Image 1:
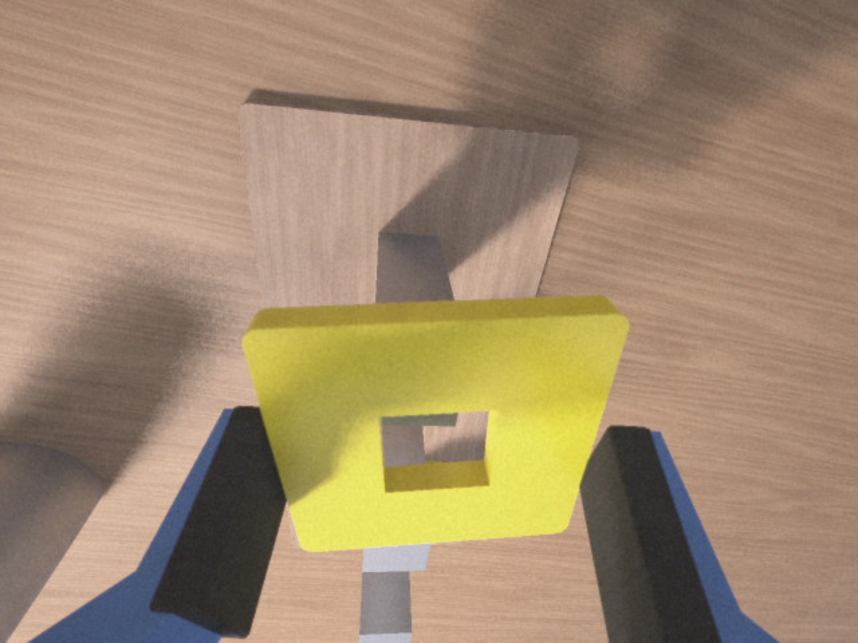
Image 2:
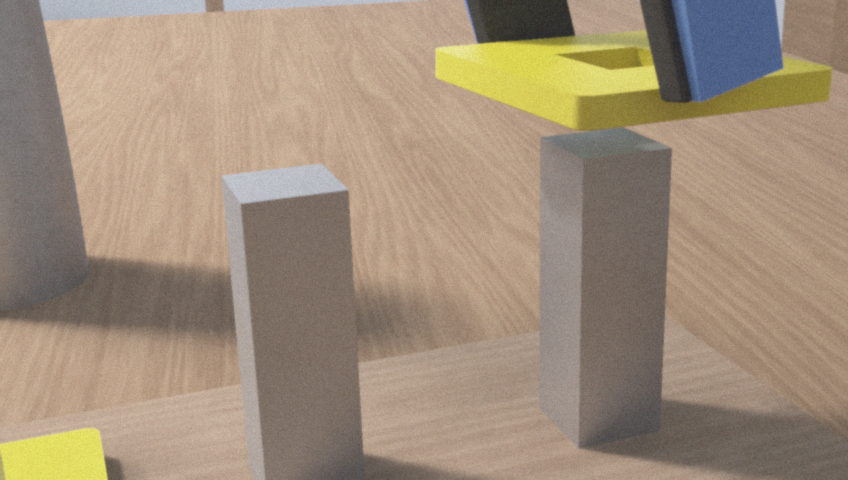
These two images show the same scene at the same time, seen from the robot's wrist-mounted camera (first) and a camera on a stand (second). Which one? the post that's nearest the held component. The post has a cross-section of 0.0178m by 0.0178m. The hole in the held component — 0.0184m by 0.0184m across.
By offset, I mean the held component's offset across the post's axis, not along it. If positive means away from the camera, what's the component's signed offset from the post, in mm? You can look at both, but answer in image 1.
-1.6 mm
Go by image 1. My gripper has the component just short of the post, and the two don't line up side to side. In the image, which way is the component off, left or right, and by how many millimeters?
Right, 2.7 mm
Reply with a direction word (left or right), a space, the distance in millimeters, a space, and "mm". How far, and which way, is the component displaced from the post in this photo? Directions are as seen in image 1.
right 2.7 mm
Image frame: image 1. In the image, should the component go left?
Yes
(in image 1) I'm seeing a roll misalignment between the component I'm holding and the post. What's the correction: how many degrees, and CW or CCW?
6° CW
